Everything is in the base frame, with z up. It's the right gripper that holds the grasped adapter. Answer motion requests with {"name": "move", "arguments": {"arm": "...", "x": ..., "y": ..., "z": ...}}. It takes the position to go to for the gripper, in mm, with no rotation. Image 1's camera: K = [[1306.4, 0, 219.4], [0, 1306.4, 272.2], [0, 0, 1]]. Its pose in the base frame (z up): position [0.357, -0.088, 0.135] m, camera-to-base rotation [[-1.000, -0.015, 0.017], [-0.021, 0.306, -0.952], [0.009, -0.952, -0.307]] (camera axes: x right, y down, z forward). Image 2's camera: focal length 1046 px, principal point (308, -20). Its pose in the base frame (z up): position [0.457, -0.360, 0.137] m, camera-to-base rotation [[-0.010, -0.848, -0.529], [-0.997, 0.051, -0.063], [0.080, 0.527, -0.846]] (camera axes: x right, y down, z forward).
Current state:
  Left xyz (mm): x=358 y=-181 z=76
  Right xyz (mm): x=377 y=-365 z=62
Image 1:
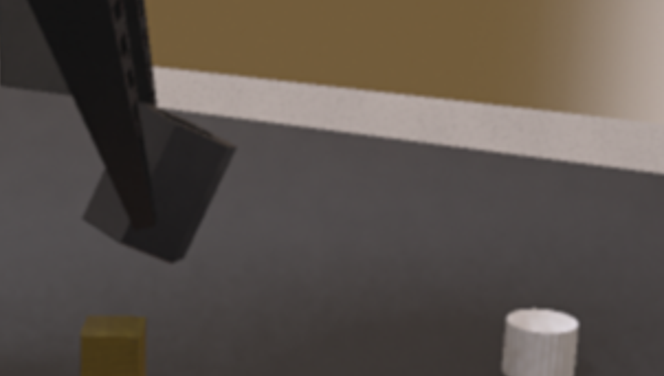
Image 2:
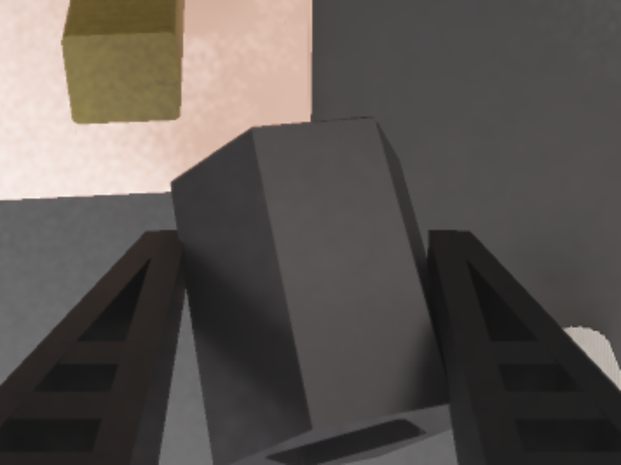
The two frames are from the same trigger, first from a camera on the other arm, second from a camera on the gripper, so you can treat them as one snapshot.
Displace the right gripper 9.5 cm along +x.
{"name": "move", "arguments": {"arm": "right", "x": 472, "y": -365, "z": 62}}
